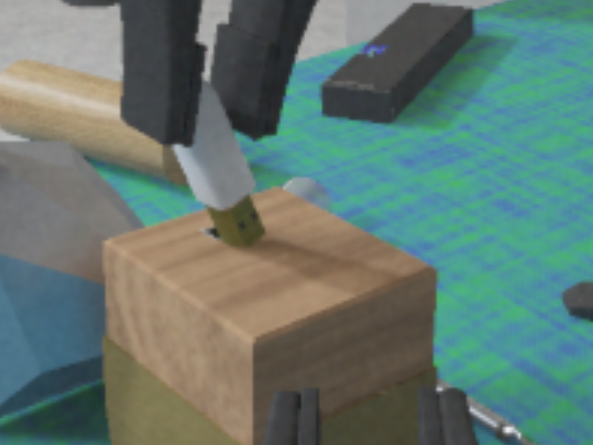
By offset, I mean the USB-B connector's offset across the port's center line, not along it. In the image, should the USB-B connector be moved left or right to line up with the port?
Left

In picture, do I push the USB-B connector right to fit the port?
No

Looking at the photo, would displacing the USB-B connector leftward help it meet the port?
Yes

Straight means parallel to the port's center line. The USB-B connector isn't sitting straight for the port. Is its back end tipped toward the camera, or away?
Toward

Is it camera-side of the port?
Yes.

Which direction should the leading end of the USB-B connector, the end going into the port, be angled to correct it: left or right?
left

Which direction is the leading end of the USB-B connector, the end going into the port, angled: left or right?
right
